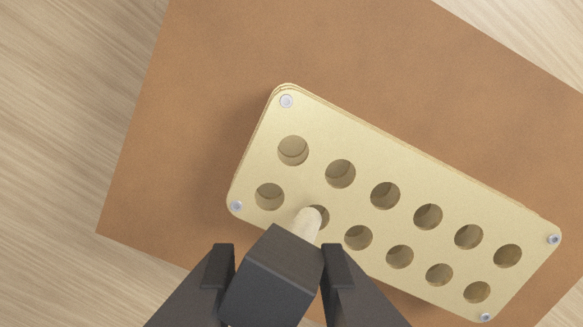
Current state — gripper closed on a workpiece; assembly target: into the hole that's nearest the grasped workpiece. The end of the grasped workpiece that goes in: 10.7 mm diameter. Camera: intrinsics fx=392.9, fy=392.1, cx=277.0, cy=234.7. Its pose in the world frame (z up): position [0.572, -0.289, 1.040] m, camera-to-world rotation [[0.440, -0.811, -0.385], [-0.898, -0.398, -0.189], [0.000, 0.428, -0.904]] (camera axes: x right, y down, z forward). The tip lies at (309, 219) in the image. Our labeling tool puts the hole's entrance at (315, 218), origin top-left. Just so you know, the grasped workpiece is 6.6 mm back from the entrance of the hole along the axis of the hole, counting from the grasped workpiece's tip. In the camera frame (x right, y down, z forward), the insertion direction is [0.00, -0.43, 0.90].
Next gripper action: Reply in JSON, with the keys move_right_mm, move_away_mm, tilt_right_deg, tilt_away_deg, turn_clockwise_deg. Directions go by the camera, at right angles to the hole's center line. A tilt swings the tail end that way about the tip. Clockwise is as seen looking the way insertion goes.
{"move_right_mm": 2.6, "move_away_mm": 2.8, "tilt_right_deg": 9, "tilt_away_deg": 11, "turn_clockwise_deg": 0}

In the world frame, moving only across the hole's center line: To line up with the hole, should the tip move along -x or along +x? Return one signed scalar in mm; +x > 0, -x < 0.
-0.6

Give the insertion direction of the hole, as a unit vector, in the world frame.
[0.00, 0.00, -1.00]

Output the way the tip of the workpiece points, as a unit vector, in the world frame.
[-0.05, -0.25, -0.97]

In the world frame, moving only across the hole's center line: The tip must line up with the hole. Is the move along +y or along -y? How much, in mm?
-y, 3.8 mm

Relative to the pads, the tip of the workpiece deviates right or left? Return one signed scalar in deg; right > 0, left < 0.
12

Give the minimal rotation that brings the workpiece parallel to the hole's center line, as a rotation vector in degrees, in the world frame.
[14, -3, 0]

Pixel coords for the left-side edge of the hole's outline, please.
(300, 221)

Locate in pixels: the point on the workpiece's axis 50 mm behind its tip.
(288, 258)

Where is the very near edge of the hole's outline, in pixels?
(312, 204)

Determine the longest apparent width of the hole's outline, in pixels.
30 px

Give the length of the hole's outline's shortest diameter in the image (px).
27 px

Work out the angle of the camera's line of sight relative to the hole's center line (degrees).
23 deg

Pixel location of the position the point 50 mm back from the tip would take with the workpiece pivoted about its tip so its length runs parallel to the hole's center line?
(320, 283)

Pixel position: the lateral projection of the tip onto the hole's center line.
(316, 224)

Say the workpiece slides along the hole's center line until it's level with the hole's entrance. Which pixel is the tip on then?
(308, 213)
